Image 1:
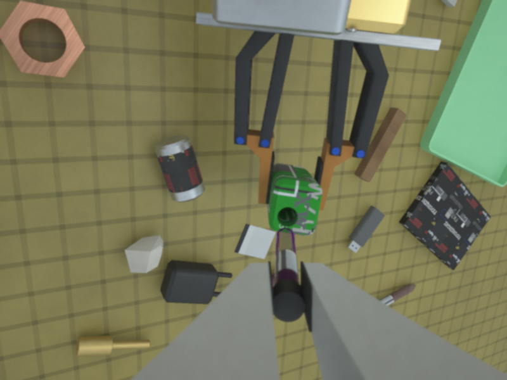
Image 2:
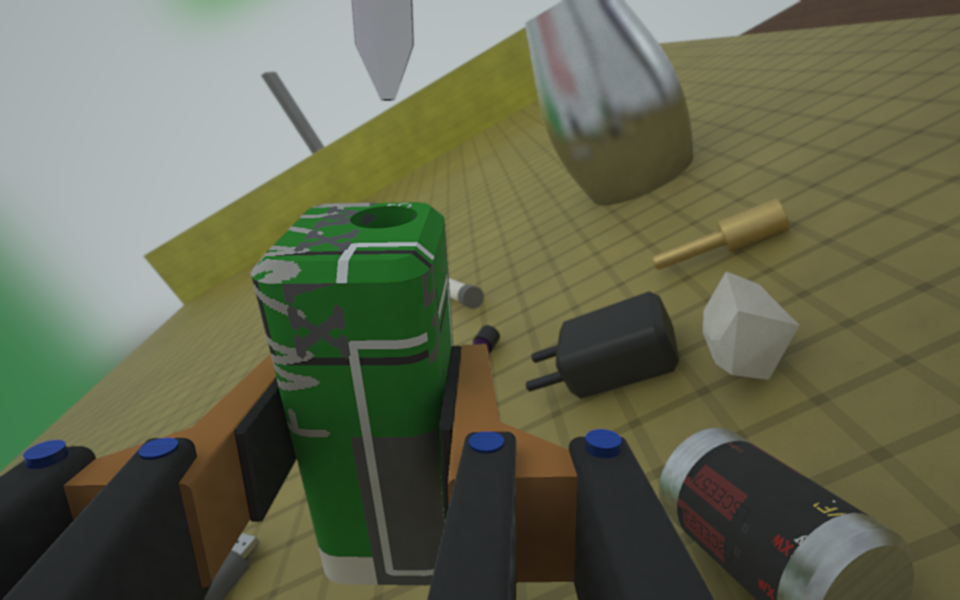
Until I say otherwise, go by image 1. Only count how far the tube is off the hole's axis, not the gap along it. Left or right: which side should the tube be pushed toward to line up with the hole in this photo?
right

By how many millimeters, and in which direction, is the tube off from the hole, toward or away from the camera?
2 mm away from the camera

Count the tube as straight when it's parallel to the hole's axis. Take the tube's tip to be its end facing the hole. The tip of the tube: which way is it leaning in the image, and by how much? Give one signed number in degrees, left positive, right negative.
-3°

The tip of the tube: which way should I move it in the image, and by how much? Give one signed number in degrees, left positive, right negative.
3°

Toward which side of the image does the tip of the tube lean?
Right
